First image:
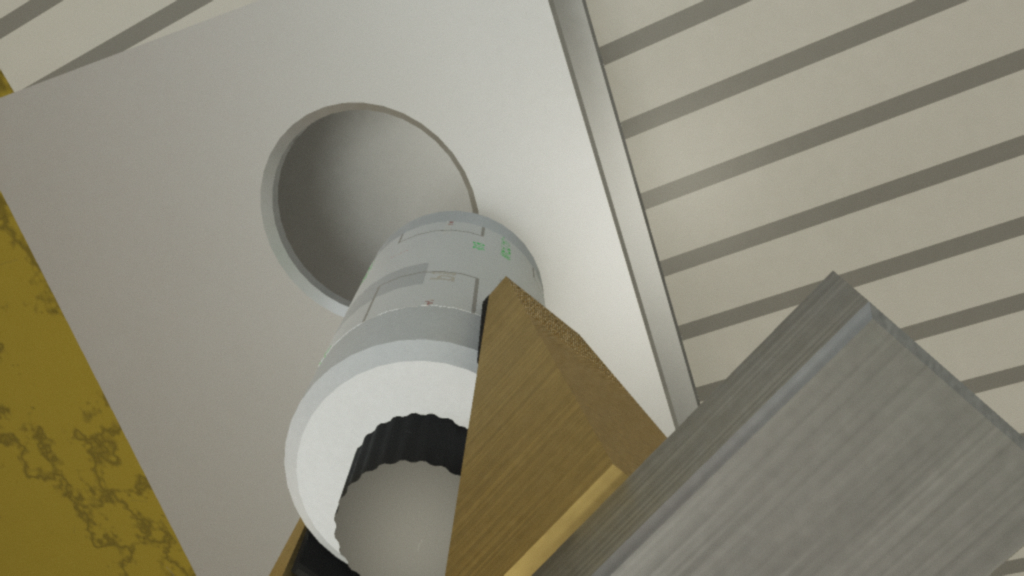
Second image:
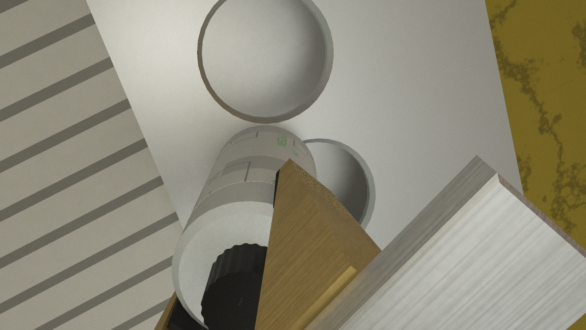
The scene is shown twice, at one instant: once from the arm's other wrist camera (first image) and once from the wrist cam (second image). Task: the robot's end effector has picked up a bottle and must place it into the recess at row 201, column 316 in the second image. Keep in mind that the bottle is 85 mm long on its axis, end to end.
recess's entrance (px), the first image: (367, 219)
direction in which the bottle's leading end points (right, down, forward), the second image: [0.00, -0.31, 0.95]
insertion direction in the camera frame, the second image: [-0.23, -0.23, 0.95]
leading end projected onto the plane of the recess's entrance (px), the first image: (461, 286)
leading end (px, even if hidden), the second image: (265, 172)
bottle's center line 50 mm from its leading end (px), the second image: (256, 233)
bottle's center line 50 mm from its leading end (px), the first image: (436, 397)
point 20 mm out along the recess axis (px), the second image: (332, 218)
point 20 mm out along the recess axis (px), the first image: (327, 251)
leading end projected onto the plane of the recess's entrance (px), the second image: (263, 169)
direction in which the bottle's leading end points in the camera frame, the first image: [0.00, -0.31, 0.95]
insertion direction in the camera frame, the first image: [0.23, -0.37, 0.90]

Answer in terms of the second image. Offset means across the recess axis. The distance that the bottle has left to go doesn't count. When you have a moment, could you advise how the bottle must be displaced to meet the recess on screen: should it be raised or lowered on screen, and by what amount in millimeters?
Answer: Lowered, 13.2 mm

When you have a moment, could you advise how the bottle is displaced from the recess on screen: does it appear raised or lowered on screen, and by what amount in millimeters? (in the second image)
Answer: Raised, 13.2 mm
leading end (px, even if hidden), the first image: (455, 294)

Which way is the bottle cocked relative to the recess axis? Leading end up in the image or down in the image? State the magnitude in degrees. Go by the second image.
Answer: up, 5 deg

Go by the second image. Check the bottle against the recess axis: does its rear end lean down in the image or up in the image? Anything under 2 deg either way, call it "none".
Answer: down

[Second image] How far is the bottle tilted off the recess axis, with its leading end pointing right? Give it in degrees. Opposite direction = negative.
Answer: 13

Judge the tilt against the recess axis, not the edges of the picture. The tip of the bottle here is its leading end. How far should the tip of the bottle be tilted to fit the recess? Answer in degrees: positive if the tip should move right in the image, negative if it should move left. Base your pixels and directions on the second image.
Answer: -13°
